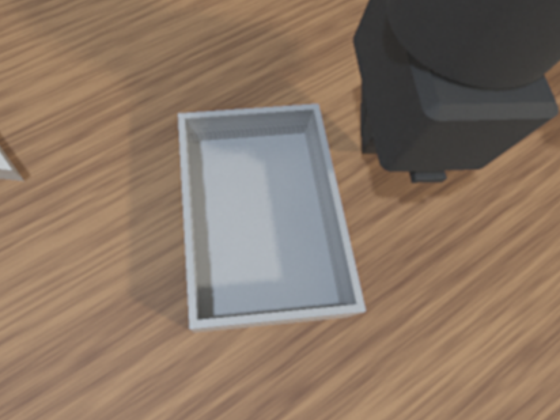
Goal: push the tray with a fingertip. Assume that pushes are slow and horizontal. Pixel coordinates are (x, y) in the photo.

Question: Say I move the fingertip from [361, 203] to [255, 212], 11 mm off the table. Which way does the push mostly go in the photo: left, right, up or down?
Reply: left

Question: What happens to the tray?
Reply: It slides along with almost no turn.
